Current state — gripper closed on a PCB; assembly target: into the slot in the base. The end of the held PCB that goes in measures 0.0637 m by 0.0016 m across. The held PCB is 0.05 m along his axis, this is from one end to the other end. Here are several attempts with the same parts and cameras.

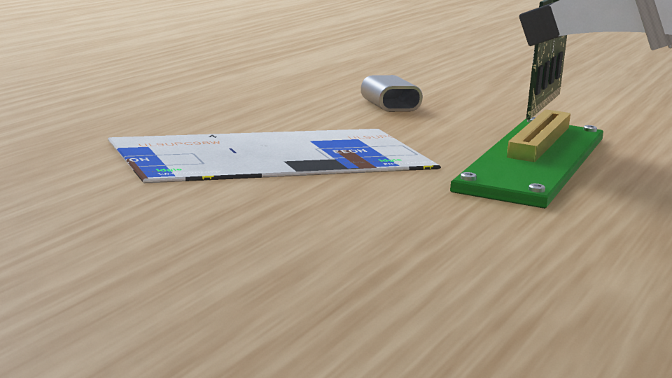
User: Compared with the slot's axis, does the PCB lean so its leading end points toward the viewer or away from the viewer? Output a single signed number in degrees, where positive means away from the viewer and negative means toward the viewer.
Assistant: 0.0
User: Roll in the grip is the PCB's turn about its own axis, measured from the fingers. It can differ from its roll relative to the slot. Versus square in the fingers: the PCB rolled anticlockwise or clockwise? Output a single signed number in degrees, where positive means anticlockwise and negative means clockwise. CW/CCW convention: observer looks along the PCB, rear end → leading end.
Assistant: 0.0
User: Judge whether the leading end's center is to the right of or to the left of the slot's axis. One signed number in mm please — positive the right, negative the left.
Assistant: 0.0
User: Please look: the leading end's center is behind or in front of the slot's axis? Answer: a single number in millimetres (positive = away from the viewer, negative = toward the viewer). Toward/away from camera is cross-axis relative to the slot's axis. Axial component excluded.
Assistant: 0.0
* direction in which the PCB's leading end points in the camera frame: [-0.07, 0.96, 0.29]

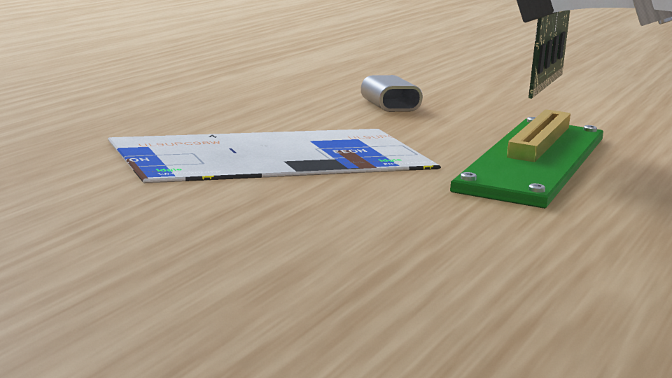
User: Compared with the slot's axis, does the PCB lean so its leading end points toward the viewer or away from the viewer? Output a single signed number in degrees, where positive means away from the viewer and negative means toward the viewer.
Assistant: 0.0
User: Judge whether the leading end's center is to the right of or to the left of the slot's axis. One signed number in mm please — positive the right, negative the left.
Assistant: 0.0
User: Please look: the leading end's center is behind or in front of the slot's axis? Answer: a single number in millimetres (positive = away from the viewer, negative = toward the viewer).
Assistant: 0.1
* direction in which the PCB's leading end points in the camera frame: [-0.07, 0.96, 0.29]

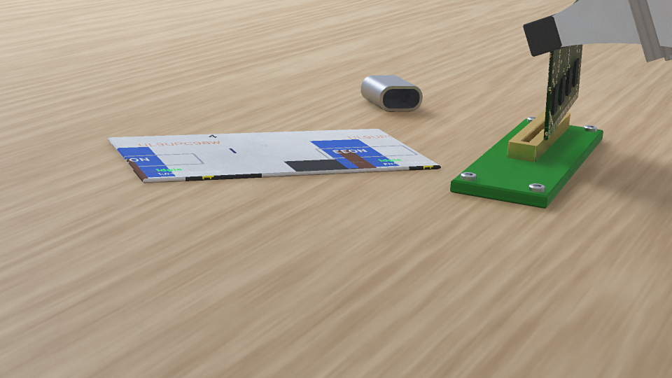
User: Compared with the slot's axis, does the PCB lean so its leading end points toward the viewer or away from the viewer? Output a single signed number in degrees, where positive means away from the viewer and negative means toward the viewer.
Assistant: 6.5
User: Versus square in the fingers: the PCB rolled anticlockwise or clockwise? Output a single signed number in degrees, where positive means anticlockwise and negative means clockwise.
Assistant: 6.9
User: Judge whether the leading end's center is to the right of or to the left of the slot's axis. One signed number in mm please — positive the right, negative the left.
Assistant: 8.4
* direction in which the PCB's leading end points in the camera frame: [0.00, 0.92, 0.38]

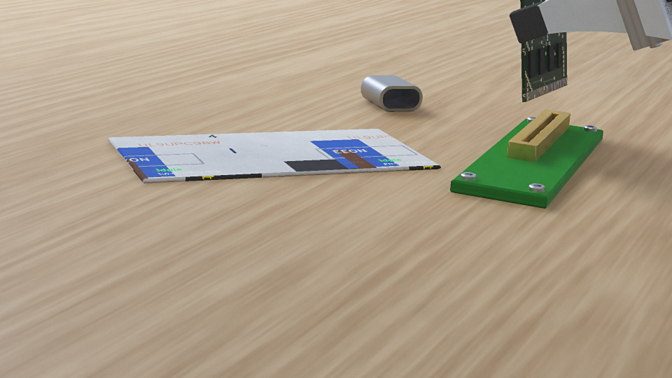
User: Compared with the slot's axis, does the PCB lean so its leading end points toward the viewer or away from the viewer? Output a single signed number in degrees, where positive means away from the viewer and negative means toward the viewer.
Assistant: -4.2
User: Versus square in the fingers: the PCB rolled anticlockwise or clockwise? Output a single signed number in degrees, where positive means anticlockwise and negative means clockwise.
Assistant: -4.6
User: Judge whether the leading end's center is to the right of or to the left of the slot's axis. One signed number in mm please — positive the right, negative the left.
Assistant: 0.2
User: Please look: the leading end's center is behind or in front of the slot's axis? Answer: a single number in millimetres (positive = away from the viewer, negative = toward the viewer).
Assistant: 24.1
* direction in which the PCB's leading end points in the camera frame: [0.05, 0.98, 0.19]

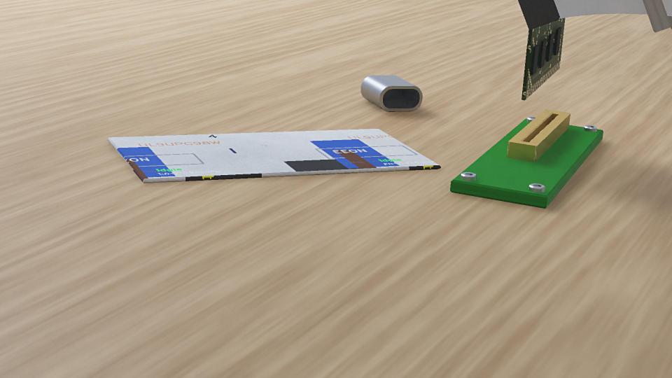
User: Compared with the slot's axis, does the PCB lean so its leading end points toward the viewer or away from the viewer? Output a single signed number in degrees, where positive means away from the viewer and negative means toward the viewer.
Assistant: 3.5
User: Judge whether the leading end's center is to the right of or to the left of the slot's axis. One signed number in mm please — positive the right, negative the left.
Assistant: -2.2
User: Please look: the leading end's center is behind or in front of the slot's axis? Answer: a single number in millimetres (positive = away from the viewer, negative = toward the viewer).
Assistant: 1.9
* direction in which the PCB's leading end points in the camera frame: [-0.04, 0.94, 0.34]

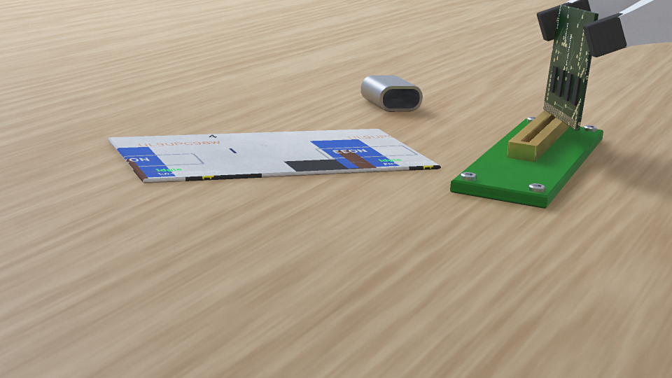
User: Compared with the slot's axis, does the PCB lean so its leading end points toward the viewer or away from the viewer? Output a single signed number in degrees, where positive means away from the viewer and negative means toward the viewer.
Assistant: -5.4
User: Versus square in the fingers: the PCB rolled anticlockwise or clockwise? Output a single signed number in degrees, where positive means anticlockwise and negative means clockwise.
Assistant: -3.4
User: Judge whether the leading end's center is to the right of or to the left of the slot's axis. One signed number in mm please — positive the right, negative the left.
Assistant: 7.9
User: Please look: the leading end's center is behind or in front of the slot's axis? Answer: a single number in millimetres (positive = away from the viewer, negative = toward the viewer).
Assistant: 5.7
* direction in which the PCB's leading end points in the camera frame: [-0.12, 0.97, 0.20]

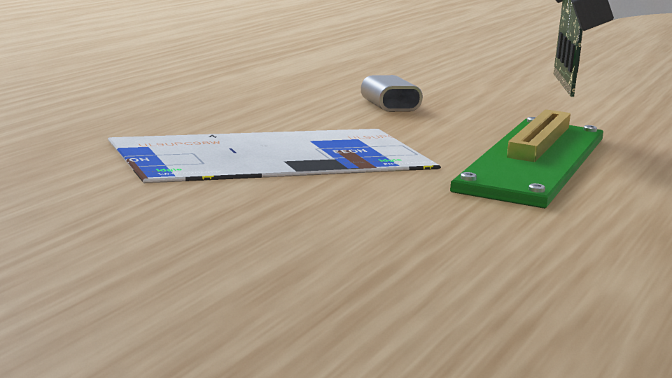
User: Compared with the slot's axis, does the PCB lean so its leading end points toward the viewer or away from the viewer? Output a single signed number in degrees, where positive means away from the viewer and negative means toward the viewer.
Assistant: -2.1
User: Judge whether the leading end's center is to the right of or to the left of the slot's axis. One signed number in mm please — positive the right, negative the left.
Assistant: 7.4
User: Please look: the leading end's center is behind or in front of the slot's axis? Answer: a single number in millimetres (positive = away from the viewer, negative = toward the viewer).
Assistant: 24.0
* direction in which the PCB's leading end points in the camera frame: [-0.08, 0.96, 0.25]

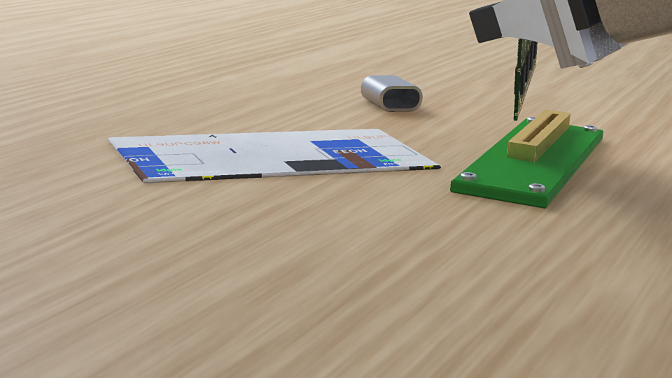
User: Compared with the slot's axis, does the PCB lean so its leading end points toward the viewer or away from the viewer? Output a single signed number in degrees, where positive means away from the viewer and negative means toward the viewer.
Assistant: 11.8
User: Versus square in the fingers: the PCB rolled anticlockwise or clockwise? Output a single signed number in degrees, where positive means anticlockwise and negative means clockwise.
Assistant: 28.2
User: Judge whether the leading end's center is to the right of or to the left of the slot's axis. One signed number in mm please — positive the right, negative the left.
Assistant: -8.8
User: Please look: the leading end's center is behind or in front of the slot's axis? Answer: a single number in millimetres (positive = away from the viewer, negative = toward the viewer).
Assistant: -3.1
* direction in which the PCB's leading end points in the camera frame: [0.01, 0.89, 0.47]
